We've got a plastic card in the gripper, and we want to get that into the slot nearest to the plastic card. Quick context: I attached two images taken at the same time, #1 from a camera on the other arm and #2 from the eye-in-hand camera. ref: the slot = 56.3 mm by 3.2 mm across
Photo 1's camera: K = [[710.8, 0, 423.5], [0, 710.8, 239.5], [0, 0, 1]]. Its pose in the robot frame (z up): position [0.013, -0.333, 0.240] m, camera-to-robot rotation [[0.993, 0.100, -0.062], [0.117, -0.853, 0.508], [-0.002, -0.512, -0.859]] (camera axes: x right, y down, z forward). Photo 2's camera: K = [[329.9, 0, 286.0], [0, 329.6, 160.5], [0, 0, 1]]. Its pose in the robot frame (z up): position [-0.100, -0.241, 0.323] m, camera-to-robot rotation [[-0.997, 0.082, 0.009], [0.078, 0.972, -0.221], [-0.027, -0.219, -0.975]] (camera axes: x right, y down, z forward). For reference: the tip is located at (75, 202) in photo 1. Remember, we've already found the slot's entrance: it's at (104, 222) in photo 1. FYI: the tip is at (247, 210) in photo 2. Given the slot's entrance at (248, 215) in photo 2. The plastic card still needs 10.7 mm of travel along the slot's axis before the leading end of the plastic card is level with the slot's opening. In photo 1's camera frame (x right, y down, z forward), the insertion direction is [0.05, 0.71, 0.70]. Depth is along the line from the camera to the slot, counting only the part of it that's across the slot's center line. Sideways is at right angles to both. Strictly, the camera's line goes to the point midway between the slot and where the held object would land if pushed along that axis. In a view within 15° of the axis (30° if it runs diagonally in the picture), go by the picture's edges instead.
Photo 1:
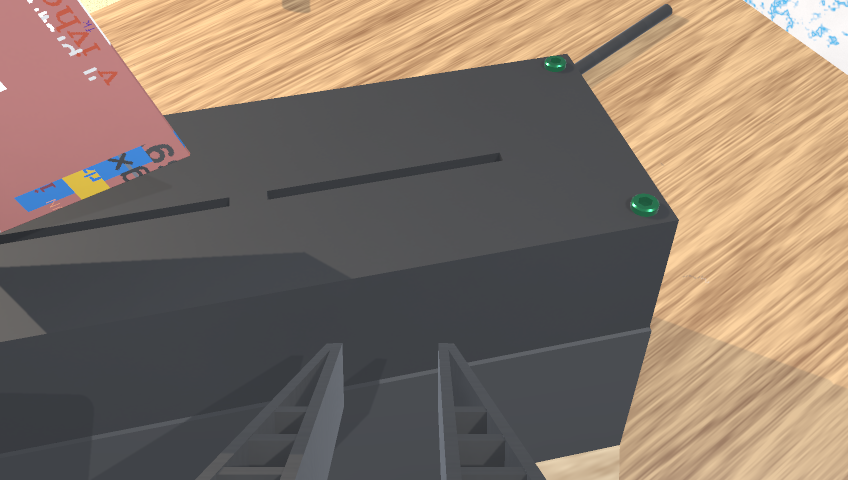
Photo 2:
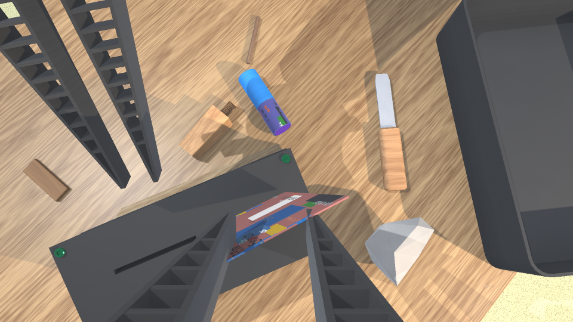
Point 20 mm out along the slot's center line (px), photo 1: (69, 152)
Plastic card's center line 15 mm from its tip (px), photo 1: (26, 149)
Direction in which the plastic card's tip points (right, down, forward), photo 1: [0.30, 0.65, 0.70]
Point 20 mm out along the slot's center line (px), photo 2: (247, 221)
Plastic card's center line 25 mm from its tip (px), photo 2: (256, 213)
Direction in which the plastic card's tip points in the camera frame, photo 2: [-0.31, 0.07, 0.95]
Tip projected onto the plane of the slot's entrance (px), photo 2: (248, 207)
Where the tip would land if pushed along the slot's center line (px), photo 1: (94, 237)
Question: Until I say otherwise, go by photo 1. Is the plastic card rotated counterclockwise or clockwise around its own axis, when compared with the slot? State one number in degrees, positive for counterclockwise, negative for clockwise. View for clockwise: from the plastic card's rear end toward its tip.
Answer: 1
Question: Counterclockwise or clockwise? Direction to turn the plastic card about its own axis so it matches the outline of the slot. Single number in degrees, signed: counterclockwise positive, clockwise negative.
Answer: -1
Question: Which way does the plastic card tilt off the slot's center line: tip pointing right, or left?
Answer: Right
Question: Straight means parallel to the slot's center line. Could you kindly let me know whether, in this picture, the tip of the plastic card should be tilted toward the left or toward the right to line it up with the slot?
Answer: The tip should be tilted toward the left.
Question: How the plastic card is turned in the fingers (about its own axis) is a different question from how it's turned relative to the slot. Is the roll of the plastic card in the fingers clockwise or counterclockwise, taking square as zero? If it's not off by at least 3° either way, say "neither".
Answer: Counterclockwise
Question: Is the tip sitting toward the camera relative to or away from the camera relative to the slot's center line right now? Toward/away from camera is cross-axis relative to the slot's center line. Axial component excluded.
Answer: Toward
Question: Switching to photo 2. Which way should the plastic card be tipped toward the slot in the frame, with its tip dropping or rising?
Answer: rising
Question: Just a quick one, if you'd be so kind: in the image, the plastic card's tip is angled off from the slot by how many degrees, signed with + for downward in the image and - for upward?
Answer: +5°
